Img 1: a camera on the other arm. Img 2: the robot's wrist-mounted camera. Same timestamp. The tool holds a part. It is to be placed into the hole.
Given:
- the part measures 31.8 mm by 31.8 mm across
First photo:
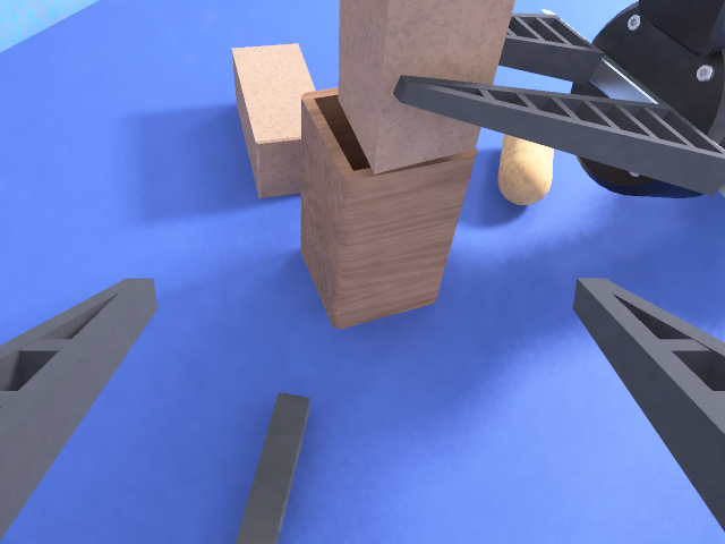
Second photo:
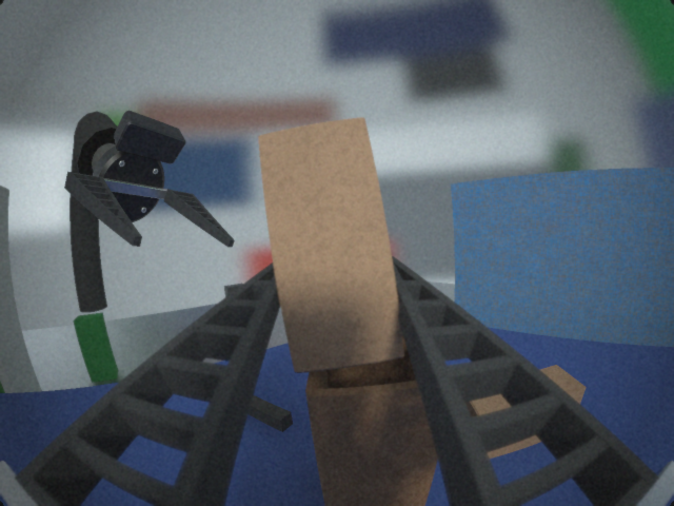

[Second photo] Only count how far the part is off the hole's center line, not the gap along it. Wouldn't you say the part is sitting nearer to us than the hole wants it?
Yes
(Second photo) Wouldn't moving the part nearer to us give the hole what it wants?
No
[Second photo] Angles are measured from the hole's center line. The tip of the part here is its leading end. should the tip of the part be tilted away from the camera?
yes
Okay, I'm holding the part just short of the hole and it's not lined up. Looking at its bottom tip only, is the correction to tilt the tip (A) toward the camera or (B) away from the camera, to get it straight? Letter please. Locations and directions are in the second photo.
B
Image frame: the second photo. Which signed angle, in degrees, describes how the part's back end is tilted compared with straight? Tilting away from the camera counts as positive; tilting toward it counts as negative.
+4°
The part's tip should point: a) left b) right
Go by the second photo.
a
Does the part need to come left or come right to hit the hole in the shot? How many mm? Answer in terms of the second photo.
Right, 8.5 mm
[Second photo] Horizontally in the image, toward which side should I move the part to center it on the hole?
The right.
